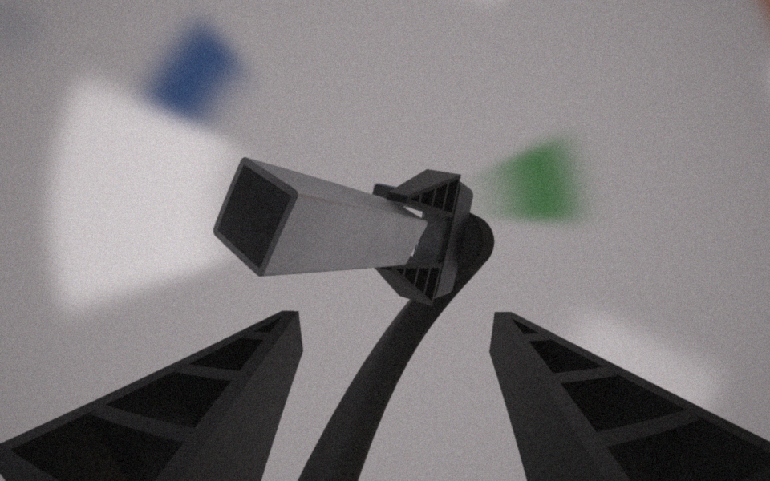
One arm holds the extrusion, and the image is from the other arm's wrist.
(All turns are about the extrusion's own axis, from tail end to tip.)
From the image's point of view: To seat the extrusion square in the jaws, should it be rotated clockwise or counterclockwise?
Counterclockwise
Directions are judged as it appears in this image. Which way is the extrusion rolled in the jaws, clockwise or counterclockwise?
Clockwise
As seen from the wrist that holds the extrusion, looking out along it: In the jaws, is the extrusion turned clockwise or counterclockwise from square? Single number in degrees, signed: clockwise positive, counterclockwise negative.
-17
